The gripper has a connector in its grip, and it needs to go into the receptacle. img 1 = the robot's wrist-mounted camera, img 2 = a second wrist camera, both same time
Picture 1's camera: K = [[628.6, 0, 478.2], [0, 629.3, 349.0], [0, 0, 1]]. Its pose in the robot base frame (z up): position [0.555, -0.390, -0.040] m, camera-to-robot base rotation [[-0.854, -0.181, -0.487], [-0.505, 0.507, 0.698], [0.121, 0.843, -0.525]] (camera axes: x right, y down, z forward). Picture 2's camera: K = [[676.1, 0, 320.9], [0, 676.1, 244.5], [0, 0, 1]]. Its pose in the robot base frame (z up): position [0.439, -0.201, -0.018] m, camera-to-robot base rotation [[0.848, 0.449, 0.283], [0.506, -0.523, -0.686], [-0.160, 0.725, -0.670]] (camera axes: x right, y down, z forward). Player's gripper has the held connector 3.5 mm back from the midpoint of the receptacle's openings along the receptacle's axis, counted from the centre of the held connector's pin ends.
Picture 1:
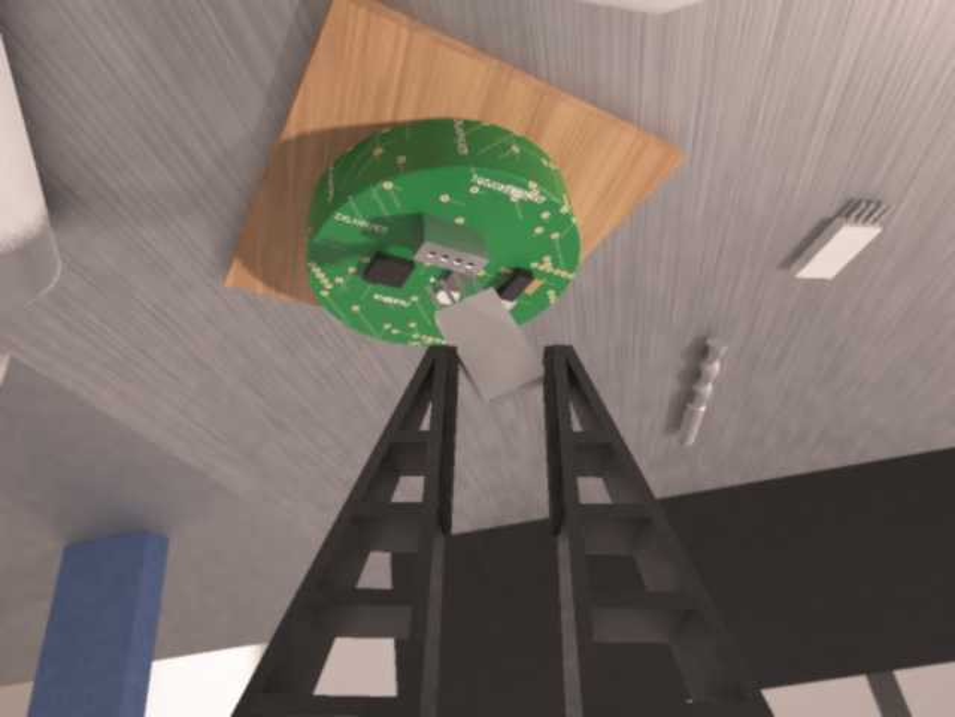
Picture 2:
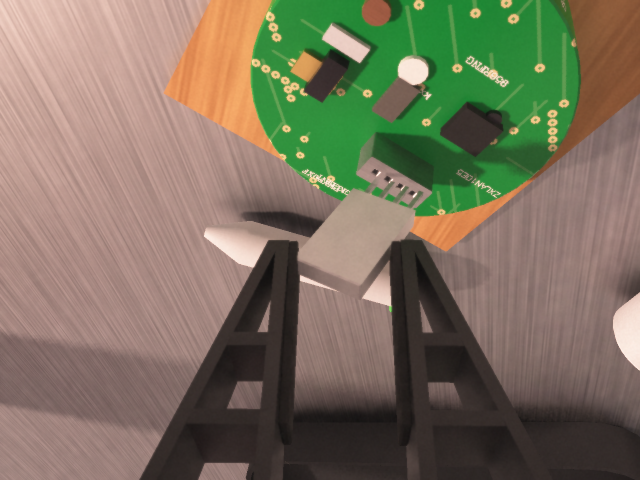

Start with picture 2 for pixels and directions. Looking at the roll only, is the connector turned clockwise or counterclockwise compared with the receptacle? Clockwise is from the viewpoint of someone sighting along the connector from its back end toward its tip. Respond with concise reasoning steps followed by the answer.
Across its tip, its midline runs from (377, 177) to (423, 193)
Matched to the receptacle, that would run from (381, 168) to (418, 203)
So it's rolled about 32° counterclockwise
Answer: Counterclockwise
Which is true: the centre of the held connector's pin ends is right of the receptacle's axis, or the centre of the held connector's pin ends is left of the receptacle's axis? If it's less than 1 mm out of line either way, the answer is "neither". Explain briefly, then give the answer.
Tip at (399, 185), receptacle at (394, 183)
Gap along the axis ≈ 3.5 mm
Pushed straight in, it lands at (401, 175)
Its miss has a component of 5.8 px right
Scale that way ≈ 4.33 px/mm
Offset = 5.8 / 4.33 = 1.3 mm
Answer: Right
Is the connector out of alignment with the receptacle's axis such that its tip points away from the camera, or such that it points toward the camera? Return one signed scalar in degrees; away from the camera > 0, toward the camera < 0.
3
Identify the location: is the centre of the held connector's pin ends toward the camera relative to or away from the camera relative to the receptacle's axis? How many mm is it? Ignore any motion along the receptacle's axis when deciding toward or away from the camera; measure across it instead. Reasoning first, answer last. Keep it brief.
Picture 2: tip at (399, 185), receptacle at (394, 183)
Picture 1: tip at (447, 278), receptacle at (451, 259)
Let g be the gap along the axis, d the offset away from picture 2's camera, and s the offset to the right in picture 2
s ≈ 1.3 mm
In picture 2 it looks 0.4 mm out along the axis: 0.67 g + 0.75 d = 0.4
In picture 1 it looks 4.2 mm out along the axis: 0.77 g - 0.64 d - 0.04 s = 4.2
Solving: g = 3.4 mm, d = -2.5 mm
Answer: 2.5 mm toward
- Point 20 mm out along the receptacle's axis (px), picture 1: (460, 329)
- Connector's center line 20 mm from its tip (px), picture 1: (487, 343)
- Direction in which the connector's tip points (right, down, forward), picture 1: [-0.46, -0.78, 0.42]
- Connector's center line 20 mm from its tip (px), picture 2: (358, 237)
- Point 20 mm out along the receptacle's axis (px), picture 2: (386, 245)
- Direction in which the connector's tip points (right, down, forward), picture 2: [0.50, -0.60, 0.63]
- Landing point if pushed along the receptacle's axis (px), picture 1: (446, 267)
